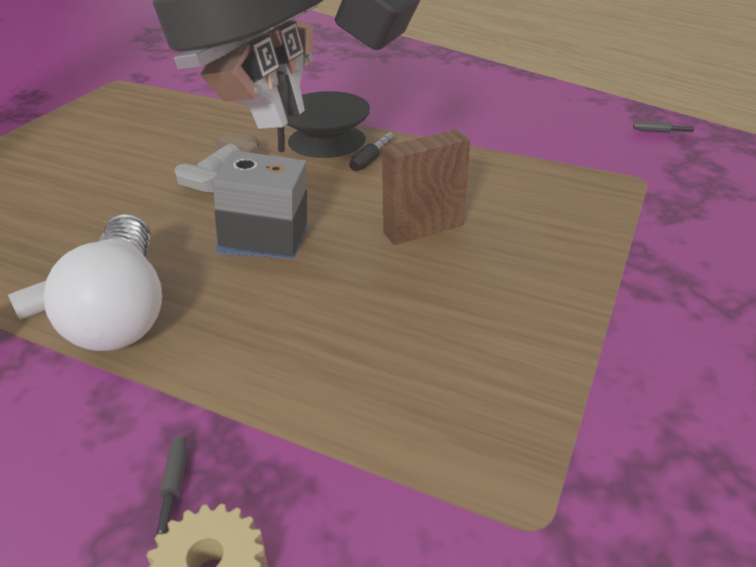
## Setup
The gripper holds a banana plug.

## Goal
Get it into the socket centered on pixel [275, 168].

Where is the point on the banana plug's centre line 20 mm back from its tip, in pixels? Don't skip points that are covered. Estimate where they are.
(280, 118)
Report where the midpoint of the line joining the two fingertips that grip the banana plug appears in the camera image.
(281, 119)
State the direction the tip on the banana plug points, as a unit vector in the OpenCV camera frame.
[-0.07, 0.77, 0.63]
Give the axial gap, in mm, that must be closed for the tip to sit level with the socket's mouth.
16.1 mm
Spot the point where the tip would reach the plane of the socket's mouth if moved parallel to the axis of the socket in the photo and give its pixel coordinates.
(281, 176)
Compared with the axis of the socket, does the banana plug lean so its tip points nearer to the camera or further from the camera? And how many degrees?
0.0 degrees
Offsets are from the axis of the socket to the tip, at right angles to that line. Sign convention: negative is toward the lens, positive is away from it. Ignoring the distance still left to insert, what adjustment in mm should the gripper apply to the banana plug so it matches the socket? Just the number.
8.8
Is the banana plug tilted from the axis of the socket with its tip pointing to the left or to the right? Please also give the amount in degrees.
0.0 degrees
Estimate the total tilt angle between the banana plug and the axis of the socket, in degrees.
0.0
